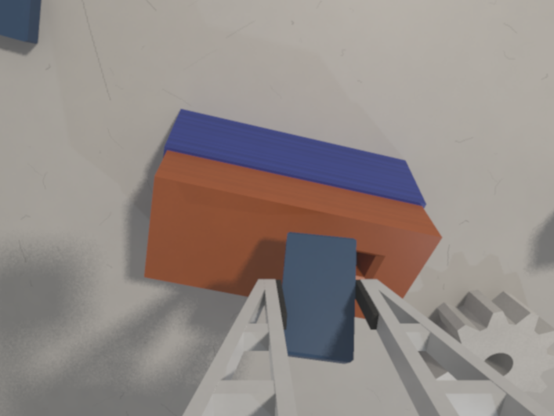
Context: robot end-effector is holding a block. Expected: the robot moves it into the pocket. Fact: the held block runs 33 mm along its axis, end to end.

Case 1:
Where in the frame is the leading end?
(319, 239)
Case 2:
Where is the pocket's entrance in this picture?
(342, 264)
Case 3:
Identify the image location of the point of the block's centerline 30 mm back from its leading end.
(313, 346)
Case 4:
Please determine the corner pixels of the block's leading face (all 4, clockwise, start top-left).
(290, 231), (353, 238), (348, 246), (288, 240)
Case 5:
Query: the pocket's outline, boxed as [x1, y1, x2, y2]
[309, 247, 377, 281]
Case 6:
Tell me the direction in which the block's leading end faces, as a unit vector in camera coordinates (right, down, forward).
[0.13, -0.92, 0.37]
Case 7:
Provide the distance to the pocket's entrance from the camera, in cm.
13.6 cm
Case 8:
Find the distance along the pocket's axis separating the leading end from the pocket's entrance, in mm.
9.9 mm
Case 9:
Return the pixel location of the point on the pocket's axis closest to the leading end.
(348, 285)
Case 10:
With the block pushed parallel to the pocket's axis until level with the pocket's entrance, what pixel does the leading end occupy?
(315, 220)
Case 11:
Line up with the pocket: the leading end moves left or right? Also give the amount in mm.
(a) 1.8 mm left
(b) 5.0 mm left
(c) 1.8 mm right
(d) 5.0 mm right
d
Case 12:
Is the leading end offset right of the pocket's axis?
No
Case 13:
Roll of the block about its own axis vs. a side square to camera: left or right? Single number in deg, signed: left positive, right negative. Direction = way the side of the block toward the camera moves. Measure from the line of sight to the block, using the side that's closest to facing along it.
-6.0
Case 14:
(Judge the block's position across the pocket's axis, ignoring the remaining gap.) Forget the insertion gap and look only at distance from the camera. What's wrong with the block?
Too close to the camera.
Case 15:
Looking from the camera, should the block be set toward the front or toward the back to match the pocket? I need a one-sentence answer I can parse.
It should be set toward the back.
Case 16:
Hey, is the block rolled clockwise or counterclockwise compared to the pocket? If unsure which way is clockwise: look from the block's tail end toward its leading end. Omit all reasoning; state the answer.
Counterclockwise
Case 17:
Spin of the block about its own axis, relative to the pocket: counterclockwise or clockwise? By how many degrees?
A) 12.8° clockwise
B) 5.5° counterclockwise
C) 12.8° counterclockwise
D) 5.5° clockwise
C
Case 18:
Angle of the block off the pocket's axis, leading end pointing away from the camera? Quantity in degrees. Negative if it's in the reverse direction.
-30.8
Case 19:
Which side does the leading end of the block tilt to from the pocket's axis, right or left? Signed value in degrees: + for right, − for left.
+14.9
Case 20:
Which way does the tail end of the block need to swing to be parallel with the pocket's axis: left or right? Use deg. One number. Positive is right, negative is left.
+14.9
